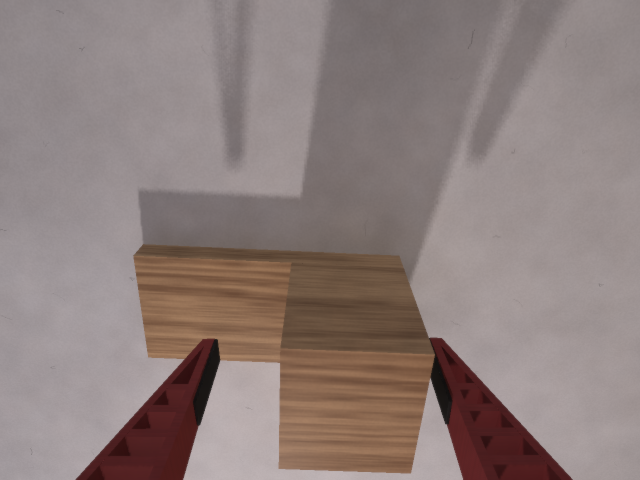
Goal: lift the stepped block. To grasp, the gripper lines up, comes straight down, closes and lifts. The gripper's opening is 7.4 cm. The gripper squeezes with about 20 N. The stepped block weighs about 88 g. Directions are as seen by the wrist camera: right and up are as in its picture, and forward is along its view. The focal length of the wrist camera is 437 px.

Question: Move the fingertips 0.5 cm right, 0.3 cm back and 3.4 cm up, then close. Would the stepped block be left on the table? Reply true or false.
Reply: true
